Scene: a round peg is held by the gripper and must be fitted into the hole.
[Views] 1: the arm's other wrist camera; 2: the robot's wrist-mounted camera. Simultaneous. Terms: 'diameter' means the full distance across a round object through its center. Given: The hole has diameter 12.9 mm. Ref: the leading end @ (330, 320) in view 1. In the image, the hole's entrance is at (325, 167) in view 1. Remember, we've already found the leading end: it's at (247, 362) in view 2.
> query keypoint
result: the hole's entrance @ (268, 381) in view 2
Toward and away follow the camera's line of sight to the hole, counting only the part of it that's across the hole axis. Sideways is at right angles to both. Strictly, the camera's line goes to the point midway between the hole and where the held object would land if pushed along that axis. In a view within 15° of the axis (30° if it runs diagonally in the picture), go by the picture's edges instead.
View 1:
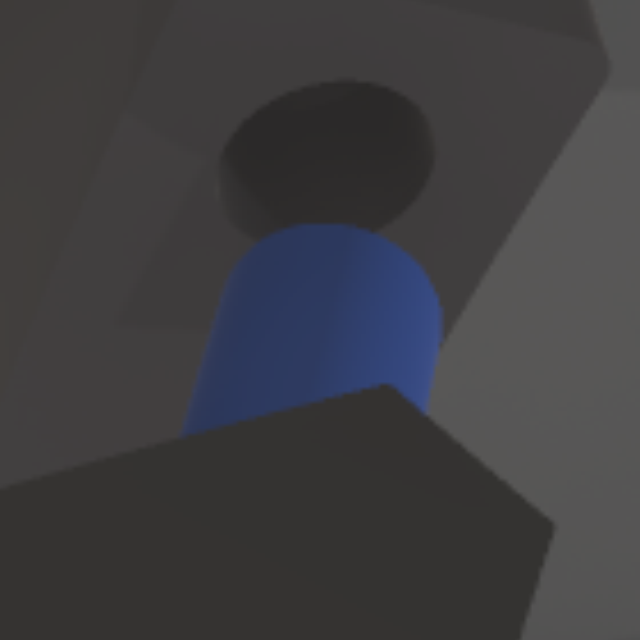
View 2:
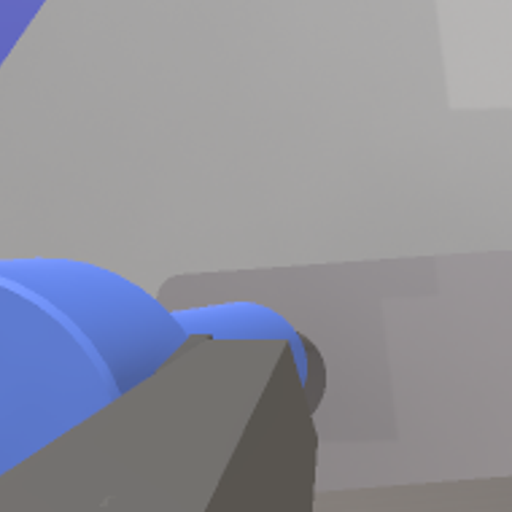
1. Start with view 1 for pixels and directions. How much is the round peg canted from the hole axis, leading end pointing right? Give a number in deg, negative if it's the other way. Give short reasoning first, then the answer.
Leading end at (330, 320)
10 mm back along its center line: (301, 438)
If it were straight, that would be at (359, 461)
The difference has a component of 51.3 px left
At about 18.93 px/mm, that's 51.3 / 18.93 = 2.7 mm
Its back end leans asin(2.7 / 10) = 16° that way, so its leading end points right
So: 16
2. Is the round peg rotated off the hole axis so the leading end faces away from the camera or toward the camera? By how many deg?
away, 14°
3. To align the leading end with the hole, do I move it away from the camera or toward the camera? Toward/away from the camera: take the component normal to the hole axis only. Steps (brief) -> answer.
View 1: leading end at (330, 320), hole at (325, 167)
View 2: leading end at (247, 362), hole at (268, 381)
Let g be the gap along the axis, d the offset away from view 1's camera, and s the offset to the right in view 1
s ≈ -1.3 mm
In view 1 it looks 8.0 mm out along the axis: 0.7 g + 0.71 d = 8.0
In view 2 it looks 2.7 mm out along the axis: 0.46 g - 0.43 d + 0.77 s = 2.7
Solving: g = 9.7 mm, d = 1.7 mm
So: toward
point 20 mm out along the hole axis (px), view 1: (380, 438)
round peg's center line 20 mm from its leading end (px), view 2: (134, 390)
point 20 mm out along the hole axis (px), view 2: (172, 336)
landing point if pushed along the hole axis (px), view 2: (288, 381)
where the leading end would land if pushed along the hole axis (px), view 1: (307, 195)
